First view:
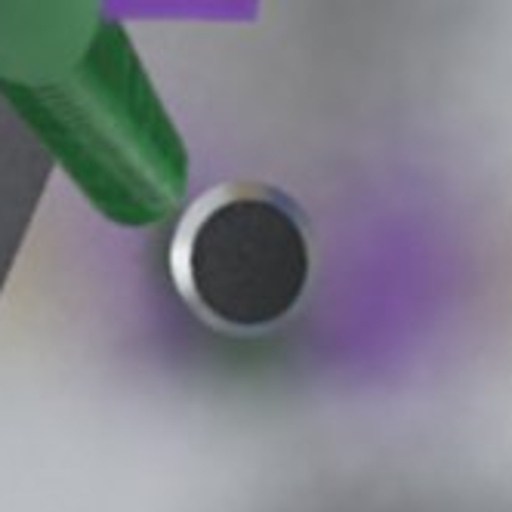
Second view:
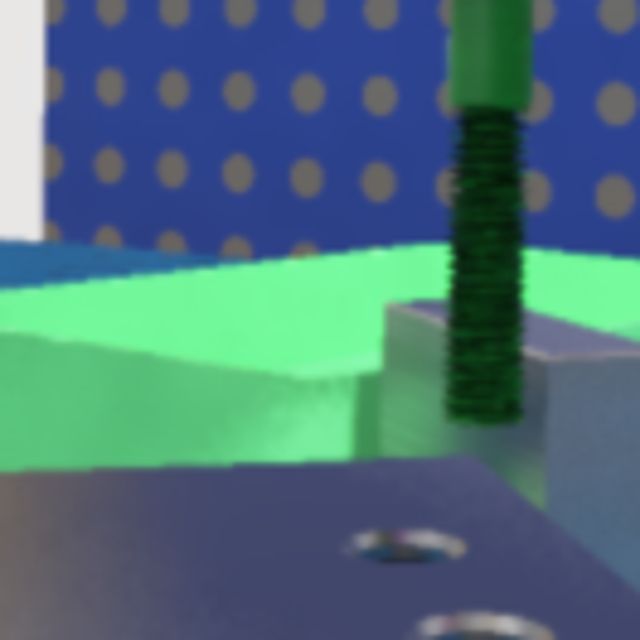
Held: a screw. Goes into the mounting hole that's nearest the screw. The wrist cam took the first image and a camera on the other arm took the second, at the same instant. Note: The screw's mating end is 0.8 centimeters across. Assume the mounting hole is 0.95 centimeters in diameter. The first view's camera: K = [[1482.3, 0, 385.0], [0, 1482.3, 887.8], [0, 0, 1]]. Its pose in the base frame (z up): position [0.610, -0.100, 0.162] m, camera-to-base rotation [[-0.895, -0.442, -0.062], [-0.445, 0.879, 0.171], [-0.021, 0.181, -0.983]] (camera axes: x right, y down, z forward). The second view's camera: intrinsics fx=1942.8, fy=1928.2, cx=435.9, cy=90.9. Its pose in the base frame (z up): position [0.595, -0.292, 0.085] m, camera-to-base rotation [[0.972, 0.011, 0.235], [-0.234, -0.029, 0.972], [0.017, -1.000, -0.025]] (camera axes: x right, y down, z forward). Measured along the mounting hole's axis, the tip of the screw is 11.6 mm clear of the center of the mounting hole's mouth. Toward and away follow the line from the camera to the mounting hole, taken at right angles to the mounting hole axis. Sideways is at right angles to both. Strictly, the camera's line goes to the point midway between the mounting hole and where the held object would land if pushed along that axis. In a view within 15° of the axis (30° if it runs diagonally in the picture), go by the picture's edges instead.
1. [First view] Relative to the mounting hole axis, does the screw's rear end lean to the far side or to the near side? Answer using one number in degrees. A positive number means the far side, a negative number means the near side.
0
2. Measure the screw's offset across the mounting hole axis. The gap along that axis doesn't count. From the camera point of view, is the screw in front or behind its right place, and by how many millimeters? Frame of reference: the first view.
Behind, 6.1 mm
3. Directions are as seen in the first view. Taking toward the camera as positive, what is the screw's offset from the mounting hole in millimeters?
-6.1 mm
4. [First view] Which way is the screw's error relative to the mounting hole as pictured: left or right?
Left
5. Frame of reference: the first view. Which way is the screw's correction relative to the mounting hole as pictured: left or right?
Right
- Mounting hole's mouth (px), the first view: (246, 259)
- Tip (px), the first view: (135, 171)
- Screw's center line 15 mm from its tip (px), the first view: (88, 98)
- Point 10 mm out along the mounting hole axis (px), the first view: (231, 226)
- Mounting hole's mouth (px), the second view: (403, 546)
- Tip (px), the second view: (482, 419)
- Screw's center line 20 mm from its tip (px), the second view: (487, 205)
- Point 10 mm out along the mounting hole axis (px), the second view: (405, 438)
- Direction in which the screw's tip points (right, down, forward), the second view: [-0.02, 1.00, 0.02]
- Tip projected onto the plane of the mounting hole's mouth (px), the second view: (480, 542)
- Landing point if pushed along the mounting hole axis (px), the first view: (163, 215)
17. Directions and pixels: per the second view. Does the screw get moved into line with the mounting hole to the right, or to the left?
left
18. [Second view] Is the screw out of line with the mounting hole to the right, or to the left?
right
